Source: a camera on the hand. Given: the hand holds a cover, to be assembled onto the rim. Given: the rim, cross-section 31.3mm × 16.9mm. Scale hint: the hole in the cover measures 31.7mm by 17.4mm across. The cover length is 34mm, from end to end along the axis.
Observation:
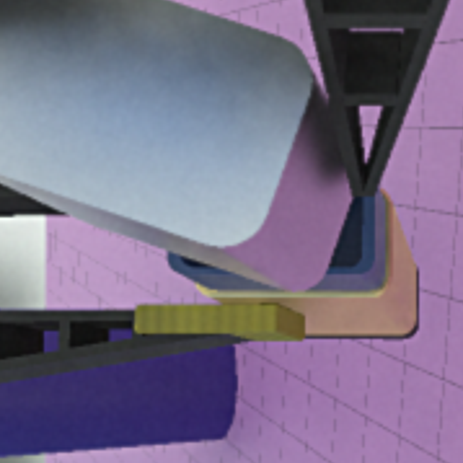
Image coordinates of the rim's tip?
(271, 219)
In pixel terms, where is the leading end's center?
(214, 182)
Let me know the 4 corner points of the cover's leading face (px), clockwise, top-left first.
(114, 64), (369, 150), (316, 301), (58, 214)
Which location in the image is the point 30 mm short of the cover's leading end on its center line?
(127, 108)
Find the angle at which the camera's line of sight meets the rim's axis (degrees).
17 degrees
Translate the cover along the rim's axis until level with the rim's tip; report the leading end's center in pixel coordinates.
(254, 219)
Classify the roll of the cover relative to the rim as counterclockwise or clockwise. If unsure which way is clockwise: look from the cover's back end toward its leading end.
clockwise
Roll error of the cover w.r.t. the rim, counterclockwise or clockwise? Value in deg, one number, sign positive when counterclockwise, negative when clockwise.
-19
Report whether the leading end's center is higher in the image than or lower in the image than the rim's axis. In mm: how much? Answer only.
0 mm
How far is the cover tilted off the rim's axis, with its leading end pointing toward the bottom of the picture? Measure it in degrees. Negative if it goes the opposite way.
-1
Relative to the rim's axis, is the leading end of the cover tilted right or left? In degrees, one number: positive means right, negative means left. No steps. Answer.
1
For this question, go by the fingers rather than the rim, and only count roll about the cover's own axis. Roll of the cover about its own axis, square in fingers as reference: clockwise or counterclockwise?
clockwise
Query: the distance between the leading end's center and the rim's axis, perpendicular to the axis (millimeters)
3 mm
